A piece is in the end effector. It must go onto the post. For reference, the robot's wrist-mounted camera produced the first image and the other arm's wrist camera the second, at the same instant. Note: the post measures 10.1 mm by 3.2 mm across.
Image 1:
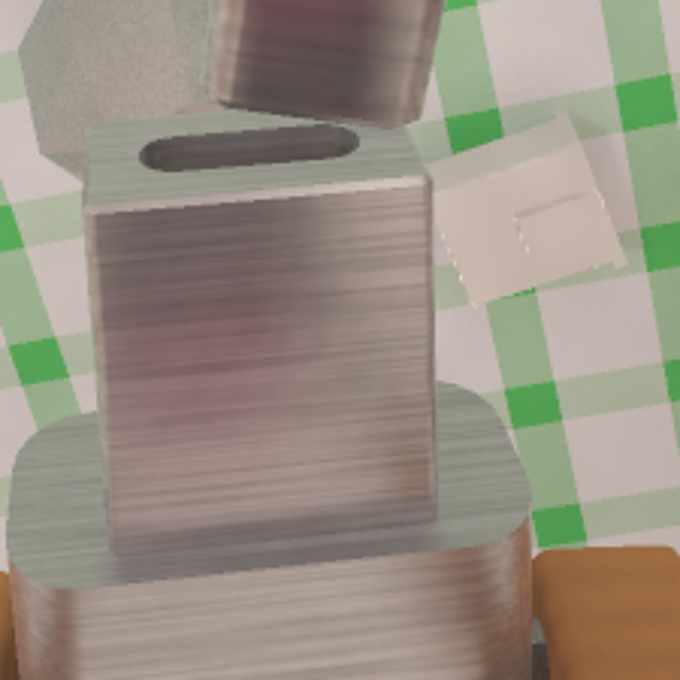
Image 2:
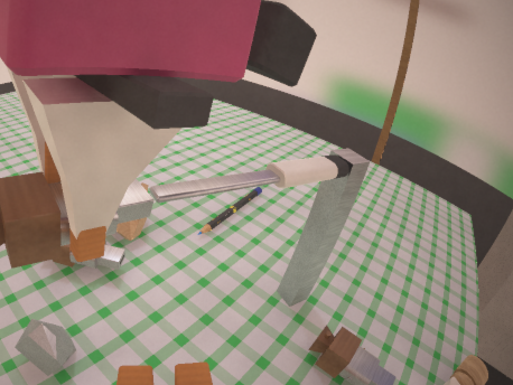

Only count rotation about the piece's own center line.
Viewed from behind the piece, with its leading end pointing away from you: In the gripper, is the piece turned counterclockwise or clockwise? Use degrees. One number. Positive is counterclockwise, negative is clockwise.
-5
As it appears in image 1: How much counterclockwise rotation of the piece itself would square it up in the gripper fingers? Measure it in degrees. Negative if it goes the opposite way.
-5
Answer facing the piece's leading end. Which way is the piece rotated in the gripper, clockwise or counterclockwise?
counterclockwise
